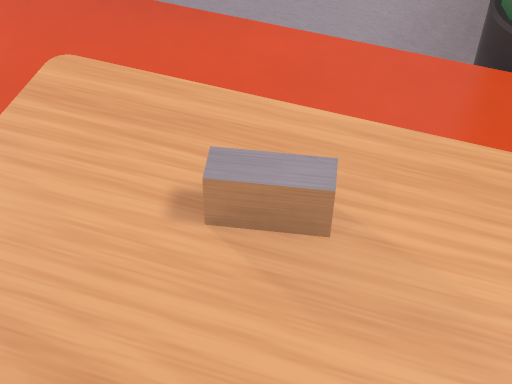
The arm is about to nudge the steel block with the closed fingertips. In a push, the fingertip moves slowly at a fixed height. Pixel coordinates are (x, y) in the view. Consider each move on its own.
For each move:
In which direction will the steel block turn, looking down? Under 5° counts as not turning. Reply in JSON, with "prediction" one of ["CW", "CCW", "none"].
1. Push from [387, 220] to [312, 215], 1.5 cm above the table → {"prediction": "CW"}
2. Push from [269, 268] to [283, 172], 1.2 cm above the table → {"prediction": "CCW"}
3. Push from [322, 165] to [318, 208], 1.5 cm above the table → {"prediction": "CW"}
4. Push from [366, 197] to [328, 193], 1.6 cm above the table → {"prediction": "none"}
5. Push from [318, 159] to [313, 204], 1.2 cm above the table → {"prediction": "CW"}
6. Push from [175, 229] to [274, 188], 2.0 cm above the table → {"prediction": "CW"}
